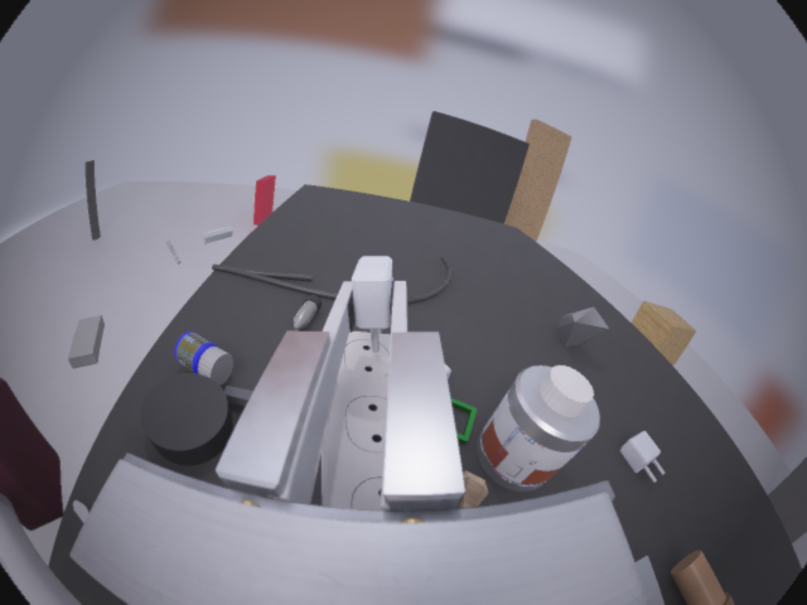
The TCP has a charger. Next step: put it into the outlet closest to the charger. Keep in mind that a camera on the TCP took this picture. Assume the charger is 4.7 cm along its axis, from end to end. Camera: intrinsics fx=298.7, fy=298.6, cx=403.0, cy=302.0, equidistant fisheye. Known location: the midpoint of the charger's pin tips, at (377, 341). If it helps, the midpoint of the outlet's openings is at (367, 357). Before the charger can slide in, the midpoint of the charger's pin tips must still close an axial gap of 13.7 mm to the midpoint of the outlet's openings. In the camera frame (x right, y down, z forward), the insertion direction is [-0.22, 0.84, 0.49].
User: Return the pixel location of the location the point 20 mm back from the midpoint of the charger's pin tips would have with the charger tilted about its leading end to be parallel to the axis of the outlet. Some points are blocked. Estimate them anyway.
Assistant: (383, 312)
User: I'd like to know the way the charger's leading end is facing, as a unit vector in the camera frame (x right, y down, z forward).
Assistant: [0.00, 0.89, 0.46]
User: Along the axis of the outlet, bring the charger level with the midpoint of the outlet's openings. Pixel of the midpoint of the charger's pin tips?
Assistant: (373, 358)
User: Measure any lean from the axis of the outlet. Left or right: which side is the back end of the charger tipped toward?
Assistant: Left
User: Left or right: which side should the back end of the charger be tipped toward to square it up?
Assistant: Right
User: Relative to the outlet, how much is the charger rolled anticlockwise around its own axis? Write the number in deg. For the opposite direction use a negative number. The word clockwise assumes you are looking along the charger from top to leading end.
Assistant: -10
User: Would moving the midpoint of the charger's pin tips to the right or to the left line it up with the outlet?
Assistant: Left
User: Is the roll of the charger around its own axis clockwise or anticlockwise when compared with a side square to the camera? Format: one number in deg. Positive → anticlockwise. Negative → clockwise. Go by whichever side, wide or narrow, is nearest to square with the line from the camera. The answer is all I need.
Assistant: -6
